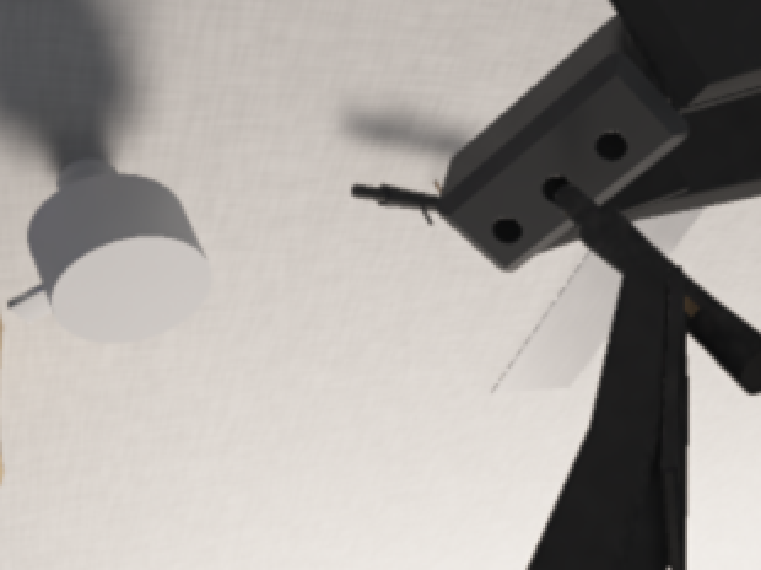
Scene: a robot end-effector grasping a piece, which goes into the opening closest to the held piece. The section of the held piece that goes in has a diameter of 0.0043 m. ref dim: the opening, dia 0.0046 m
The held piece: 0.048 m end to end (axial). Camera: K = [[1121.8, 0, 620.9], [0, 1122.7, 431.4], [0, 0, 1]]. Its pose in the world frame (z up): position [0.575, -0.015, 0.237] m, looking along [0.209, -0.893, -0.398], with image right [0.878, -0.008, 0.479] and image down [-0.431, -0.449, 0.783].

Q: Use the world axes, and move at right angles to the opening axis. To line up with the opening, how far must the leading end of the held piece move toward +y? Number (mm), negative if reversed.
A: 0
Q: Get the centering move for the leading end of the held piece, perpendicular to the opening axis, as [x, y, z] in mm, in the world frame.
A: [-1.1, -0.2, -0.6]
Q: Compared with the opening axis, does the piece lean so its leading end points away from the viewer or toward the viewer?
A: away
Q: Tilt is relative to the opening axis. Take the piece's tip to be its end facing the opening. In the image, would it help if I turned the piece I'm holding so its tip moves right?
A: Yes
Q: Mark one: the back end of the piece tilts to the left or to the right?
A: right
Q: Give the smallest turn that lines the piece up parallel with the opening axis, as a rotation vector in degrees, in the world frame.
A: [-6, -31, 11]
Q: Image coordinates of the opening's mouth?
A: [557, 189]
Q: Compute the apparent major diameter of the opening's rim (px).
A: 31
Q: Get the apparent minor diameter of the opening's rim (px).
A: 27
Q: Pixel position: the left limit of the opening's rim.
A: [542, 187]
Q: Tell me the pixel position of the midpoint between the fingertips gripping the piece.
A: [729, 329]
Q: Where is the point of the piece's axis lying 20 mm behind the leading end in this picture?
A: [637, 259]
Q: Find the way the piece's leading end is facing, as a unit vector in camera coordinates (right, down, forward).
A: [-0.52, -0.56, 0.64]
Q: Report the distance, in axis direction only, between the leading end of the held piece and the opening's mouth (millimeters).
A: 2
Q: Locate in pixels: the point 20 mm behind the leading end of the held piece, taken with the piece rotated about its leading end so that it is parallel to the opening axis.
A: [554, 271]
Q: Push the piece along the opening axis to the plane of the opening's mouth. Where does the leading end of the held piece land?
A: [566, 188]
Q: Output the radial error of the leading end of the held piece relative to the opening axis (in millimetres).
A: 1
